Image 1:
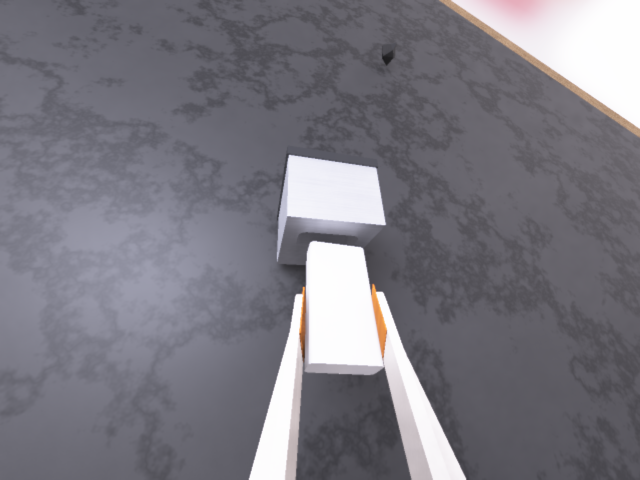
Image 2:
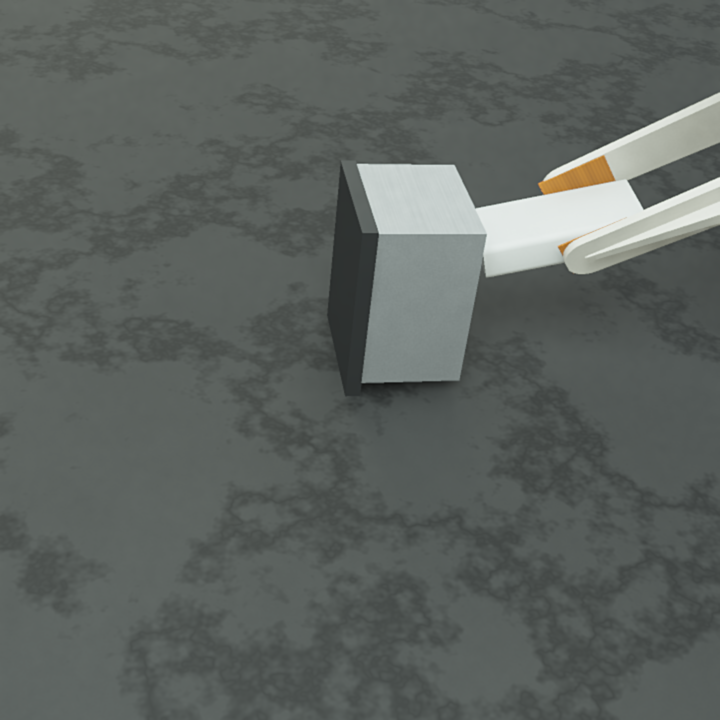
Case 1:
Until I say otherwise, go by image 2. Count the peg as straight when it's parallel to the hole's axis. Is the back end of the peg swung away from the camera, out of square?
No
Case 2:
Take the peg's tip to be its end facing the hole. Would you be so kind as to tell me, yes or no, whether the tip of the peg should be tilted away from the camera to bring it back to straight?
No
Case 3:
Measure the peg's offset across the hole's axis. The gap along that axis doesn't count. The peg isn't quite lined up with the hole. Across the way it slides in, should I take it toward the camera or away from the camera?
toward
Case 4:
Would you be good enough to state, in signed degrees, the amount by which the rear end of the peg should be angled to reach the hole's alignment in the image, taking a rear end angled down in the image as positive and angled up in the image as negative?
+11°
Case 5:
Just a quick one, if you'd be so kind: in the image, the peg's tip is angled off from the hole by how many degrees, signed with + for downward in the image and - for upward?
+11°
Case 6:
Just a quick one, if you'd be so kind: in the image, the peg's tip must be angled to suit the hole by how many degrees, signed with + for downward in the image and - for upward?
-11°
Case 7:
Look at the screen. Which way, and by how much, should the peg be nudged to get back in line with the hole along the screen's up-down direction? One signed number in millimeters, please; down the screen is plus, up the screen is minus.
+3.8 mm
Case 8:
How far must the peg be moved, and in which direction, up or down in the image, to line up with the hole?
3.8 mm down
